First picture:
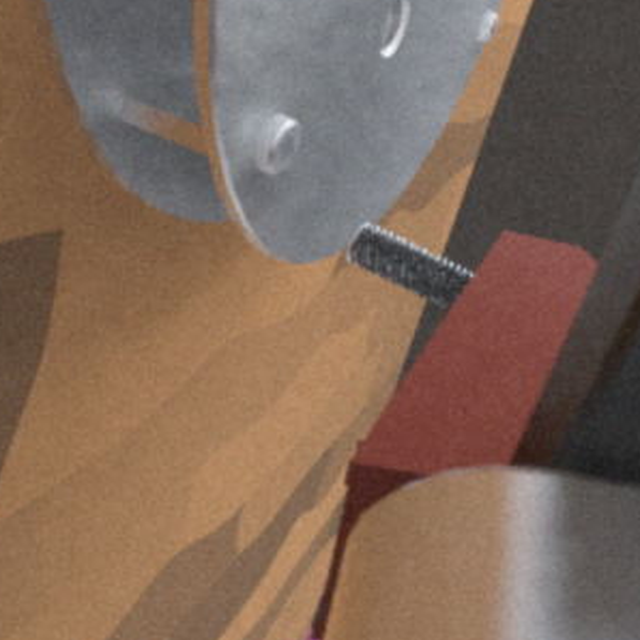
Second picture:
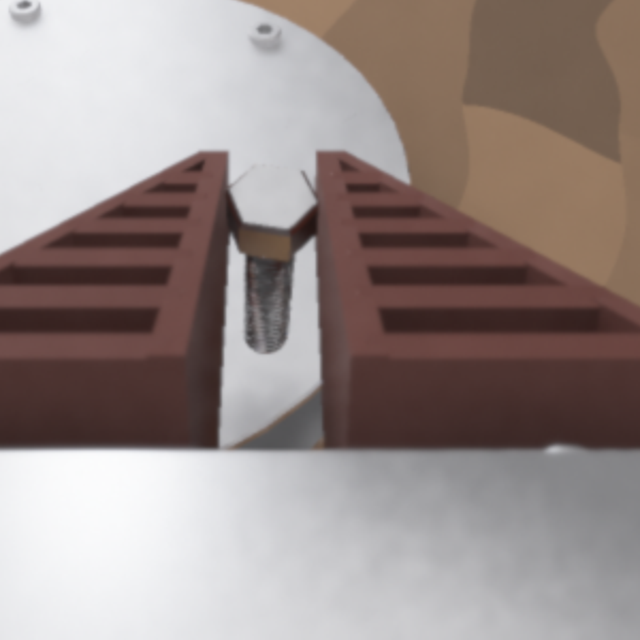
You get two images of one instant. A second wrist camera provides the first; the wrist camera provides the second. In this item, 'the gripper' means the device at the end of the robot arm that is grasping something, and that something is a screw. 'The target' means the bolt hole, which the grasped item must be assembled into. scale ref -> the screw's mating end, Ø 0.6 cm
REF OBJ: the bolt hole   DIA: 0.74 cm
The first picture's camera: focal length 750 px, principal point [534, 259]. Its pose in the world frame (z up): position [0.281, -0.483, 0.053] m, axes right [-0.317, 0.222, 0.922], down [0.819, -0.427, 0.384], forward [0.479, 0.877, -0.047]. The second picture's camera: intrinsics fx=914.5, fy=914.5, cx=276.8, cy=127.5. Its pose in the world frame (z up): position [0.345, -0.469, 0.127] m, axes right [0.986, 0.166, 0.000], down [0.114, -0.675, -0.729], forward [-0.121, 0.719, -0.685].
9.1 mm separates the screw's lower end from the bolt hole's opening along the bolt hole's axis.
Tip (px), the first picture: [358, 241]
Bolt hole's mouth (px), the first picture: [395, 26]
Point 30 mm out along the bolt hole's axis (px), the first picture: [595, 107]
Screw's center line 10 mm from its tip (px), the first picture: [428, 275]
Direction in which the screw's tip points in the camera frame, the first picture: [-0.90, -0.44, 0.06]
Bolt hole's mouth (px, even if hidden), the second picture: [153, 235]
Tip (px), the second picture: [265, 335]
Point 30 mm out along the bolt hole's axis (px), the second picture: [132, 89]
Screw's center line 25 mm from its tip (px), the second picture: [271, 213]
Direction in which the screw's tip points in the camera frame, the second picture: [-0.04, 0.69, 0.72]
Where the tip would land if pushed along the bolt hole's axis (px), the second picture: [266, 373]
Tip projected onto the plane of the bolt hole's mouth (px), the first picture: [293, 213]

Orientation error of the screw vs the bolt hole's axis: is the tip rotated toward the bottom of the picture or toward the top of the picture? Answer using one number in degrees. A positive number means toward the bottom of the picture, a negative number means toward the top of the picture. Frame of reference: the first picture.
-3

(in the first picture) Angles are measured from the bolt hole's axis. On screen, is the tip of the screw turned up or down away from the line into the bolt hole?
up

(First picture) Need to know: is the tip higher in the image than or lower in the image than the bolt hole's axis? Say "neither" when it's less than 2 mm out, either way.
Lower

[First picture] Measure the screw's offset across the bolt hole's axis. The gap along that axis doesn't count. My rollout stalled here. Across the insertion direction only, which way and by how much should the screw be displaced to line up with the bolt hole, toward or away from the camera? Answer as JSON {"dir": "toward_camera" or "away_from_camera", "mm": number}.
{"dir": "away_from_camera", "mm": 10.5}

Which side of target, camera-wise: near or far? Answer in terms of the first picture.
Near.

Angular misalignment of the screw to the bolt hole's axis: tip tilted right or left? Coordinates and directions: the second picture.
Left

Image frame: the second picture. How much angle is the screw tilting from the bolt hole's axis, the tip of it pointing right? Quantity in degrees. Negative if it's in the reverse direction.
-2

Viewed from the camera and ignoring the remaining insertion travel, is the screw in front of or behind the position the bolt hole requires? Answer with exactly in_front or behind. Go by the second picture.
in_front

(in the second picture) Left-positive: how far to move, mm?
14.4 mm

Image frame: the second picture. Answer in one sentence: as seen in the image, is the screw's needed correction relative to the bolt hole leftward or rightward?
Its needed correction is leftward.
